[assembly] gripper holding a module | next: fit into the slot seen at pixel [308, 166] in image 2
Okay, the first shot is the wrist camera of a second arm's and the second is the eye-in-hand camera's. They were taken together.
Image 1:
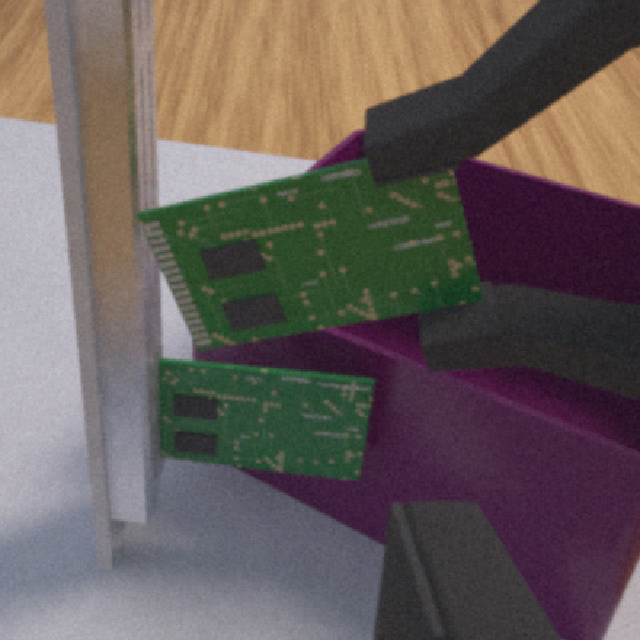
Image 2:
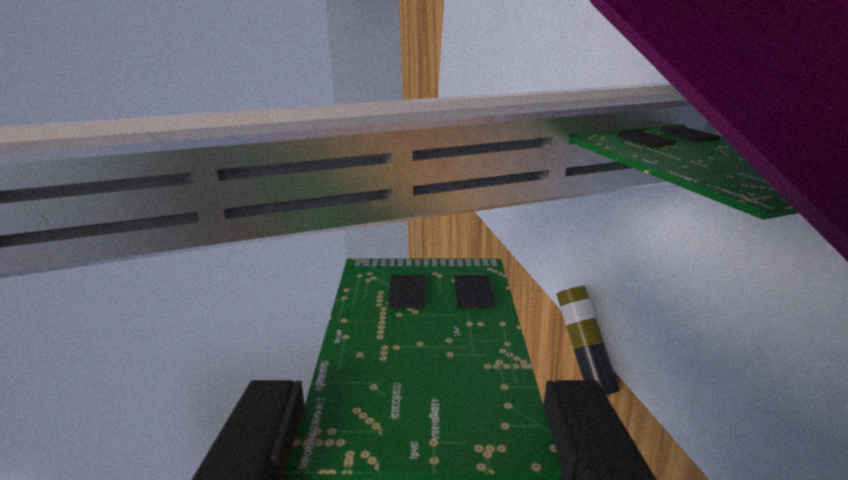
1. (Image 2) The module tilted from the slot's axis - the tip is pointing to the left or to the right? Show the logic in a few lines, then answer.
Tip at [424, 261]
50 mm back along its center line: [424, 410]
If it were straight, that would be at [532, 393]
The difference has a component of 102.8 px to the left
At about 5.97 px/mm, that's 102.8 / 5.97 = 17.2 mm
Its back end leans asin(17.2 / 50) = 20° that way, so its tip points to the right
Answer: Right
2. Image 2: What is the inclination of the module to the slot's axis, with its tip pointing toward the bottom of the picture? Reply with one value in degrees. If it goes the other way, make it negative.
-1
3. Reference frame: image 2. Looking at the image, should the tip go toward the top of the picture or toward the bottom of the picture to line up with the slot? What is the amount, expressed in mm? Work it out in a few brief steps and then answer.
Tip at [424, 261], slot at [308, 166]
Gap along the axis ≈ 7.6 mm
Pushed straight in, it lands at [413, 248]
Its miss has a component of 94.8 px toward the bottom of the picture
Scale that way ≈ 3.97 px/mm
Offset = 94.8 / 3.97 = 23.9 mm
Answer: Up, 23.9 mm
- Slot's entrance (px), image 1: [151, 131]
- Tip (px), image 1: [168, 284]
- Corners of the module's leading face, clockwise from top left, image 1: [137, 211], [198, 346], [197, 350], [136, 216]
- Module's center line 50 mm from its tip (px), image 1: [401, 236]
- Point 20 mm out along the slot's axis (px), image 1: [240, 137]
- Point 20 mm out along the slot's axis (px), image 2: [326, 195]
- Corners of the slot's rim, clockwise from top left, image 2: [216, 169], [391, 152], [391, 163], [218, 181]
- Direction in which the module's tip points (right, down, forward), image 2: [0.00, -0.43, 0.90]
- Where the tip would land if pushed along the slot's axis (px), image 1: [134, 281]
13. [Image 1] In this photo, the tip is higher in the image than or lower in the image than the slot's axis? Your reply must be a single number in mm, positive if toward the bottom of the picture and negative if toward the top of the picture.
33.1
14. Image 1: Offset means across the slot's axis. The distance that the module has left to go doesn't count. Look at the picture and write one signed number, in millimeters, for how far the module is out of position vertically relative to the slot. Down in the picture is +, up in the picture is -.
+33.1 mm
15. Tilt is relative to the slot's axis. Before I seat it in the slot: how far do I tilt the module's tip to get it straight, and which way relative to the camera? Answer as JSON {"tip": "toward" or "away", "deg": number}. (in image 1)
{"tip": "toward", "deg": 12}
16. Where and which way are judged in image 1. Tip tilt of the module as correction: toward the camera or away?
As correction, the tip should be tilted 12° toward the camera.
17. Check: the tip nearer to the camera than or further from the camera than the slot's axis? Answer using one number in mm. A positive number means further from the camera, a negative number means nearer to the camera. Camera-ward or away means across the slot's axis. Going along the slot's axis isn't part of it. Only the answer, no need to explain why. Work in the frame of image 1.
-7.5
